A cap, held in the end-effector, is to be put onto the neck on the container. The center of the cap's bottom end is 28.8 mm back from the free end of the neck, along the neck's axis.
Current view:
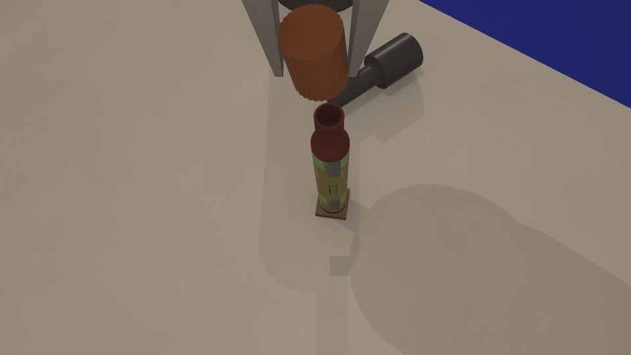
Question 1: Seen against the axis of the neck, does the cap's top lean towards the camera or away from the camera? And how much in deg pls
2° towards

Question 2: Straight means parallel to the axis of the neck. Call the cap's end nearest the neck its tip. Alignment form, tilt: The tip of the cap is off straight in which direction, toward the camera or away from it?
The tip is off straight by 2° away from the camera.

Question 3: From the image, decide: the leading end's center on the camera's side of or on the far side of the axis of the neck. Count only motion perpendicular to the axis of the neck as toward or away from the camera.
camera's side

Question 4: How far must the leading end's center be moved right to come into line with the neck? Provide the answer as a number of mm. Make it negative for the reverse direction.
1.8

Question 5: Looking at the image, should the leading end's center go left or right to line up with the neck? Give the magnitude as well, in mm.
1.8 mm right

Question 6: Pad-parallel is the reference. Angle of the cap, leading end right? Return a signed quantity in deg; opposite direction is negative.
9

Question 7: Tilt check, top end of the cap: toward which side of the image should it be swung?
Right

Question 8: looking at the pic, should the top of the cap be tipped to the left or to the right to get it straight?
right

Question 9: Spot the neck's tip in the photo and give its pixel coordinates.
[328, 115]

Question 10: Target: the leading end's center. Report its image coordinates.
[320, 76]

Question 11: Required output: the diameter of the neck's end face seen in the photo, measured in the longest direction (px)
31

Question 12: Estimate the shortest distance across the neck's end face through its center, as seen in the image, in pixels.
27

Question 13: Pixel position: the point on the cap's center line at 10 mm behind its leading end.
[315, 54]

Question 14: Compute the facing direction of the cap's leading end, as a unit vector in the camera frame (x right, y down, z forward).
[0.15, 0.32, 0.93]

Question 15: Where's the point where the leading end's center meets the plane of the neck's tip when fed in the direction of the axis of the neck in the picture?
[324, 125]
